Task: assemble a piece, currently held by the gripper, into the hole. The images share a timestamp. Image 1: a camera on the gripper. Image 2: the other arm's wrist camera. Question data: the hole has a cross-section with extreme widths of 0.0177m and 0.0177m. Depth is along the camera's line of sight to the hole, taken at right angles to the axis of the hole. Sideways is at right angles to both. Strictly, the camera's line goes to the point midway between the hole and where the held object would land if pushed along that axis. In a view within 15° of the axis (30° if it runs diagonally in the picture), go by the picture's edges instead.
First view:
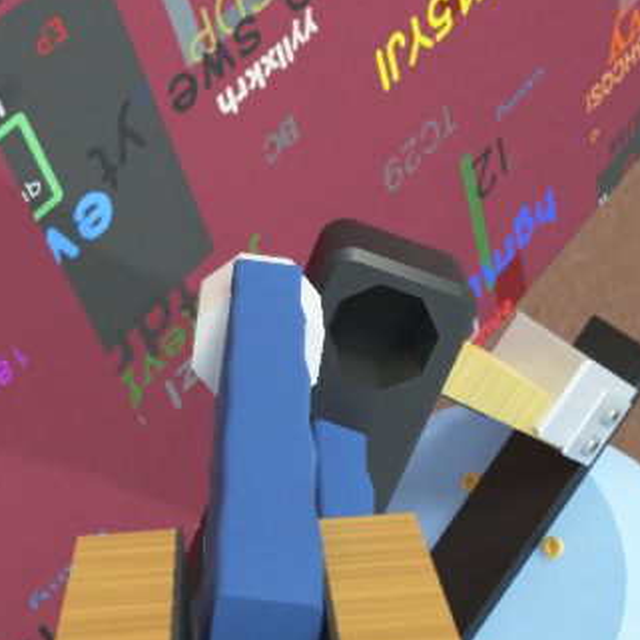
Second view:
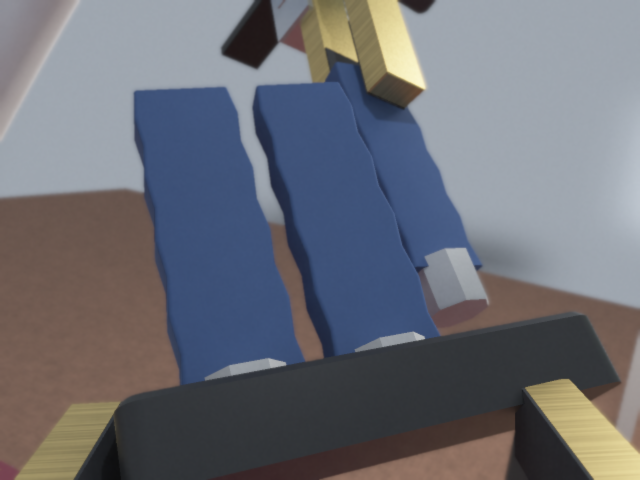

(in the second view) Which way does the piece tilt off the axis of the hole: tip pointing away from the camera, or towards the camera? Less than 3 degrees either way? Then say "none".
none

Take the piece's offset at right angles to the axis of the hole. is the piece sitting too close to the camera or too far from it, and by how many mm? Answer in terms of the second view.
too far from the camera, 22 mm
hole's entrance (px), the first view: (380, 338)
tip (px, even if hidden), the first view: (258, 308)
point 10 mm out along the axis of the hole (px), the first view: (386, 364)
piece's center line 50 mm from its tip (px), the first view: (255, 485)
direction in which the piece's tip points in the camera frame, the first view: [0.00, -0.32, 0.95]
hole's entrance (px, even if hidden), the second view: (510, 341)
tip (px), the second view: (457, 314)
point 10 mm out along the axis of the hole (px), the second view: (491, 300)
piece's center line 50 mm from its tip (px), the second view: (395, 164)
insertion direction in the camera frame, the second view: [0.26, 0.84, -0.47]
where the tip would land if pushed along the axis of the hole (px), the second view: (482, 374)
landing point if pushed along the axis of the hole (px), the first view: (258, 267)
